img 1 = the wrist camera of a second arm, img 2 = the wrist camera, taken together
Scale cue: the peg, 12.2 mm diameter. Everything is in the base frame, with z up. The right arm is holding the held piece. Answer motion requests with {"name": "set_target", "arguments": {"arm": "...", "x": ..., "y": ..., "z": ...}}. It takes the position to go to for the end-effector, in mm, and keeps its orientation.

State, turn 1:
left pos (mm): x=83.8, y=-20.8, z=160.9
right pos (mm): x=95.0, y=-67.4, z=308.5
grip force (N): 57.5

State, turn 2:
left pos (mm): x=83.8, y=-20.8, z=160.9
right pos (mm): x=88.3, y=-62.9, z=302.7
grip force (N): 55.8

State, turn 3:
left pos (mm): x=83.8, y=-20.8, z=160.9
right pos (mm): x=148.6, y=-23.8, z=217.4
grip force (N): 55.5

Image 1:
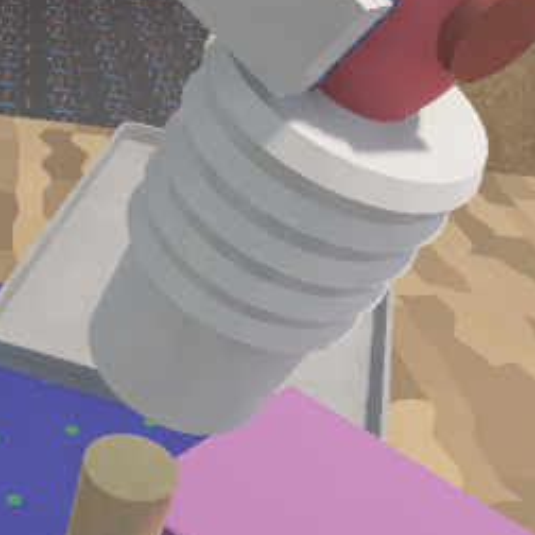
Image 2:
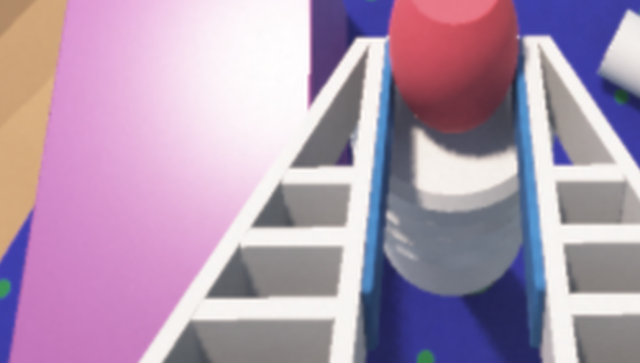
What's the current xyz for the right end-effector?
x=148.6, y=-23.8, z=217.4

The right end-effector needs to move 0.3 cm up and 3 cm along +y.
{"name": "set_target", "arguments": {"arm": "right", "x": 148.6, "y": 6.2, "z": 220.4}}

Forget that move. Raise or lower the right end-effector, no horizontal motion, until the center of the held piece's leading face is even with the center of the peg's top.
{"name": "set_target", "arguments": {"arm": "right", "x": 148.6, "y": -23.8, "z": 204.3}}
